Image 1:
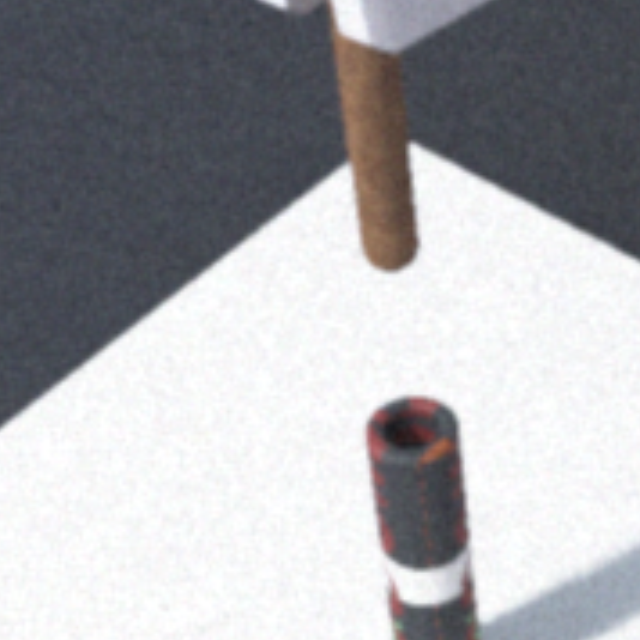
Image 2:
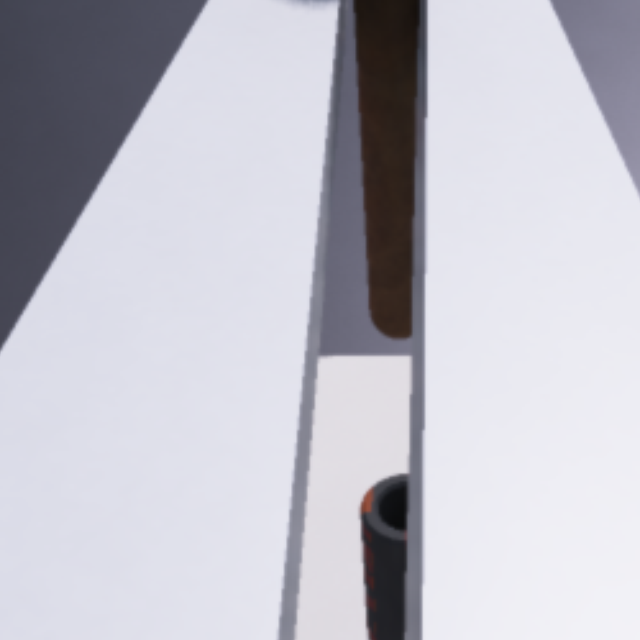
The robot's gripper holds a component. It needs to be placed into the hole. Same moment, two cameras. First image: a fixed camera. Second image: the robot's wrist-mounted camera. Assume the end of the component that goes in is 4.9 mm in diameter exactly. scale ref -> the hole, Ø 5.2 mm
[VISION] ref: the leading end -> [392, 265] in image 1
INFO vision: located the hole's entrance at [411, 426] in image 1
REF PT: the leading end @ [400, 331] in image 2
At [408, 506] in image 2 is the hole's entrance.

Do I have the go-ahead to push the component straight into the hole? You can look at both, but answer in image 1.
Yes. It's lined up and straight, so slide it straight in.
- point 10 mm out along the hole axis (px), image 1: [402, 347]
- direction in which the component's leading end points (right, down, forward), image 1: [-0.06, 0.69, 0.72]
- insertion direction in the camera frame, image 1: [-0.06, 0.69, 0.72]
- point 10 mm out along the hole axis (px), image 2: [404, 420]
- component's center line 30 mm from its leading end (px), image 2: [387, 22]
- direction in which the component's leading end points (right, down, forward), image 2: [0.04, 0.87, 0.49]
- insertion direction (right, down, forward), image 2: [0.04, 0.87, 0.49]
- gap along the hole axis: 19.8 mm
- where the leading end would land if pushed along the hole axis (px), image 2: [407, 505]
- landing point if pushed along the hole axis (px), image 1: [411, 426]

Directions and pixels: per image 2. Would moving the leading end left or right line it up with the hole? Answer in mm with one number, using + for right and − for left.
0.1
